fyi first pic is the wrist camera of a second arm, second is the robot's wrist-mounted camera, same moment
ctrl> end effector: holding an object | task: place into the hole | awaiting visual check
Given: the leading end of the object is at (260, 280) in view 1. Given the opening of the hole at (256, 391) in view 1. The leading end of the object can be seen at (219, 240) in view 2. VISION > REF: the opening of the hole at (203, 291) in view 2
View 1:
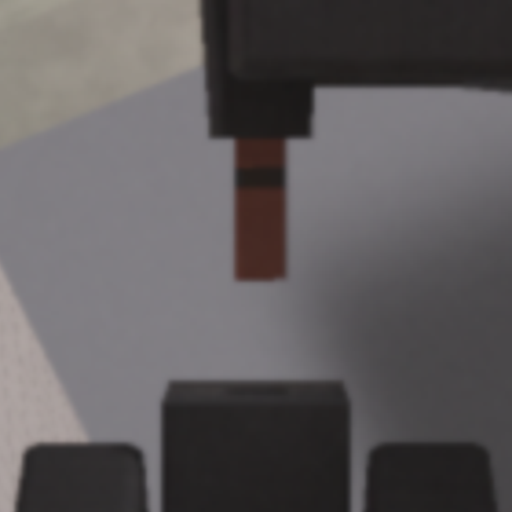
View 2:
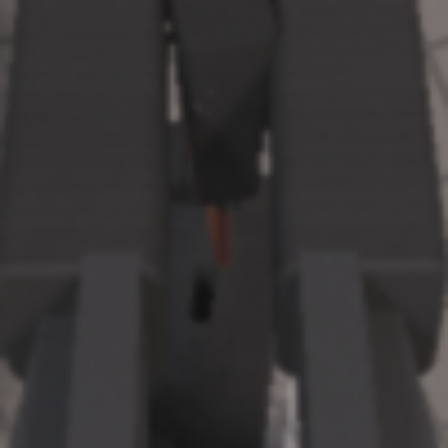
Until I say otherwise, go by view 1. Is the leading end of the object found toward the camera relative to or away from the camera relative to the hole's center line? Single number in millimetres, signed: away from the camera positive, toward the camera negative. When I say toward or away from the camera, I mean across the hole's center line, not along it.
+1.4
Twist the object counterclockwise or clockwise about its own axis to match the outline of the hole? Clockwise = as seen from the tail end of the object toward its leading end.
clockwise
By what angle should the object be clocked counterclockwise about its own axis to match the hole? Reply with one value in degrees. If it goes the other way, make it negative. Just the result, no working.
-18
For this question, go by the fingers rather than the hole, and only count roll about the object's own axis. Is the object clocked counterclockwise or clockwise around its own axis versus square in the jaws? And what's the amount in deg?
counterclockwise, 10°
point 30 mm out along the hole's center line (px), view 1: (256, 36)
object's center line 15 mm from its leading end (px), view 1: (260, 105)
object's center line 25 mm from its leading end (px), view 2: (217, 49)
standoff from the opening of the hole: 9.3 mm
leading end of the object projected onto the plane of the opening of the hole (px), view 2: (220, 298)
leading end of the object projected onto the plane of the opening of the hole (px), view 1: (260, 388)
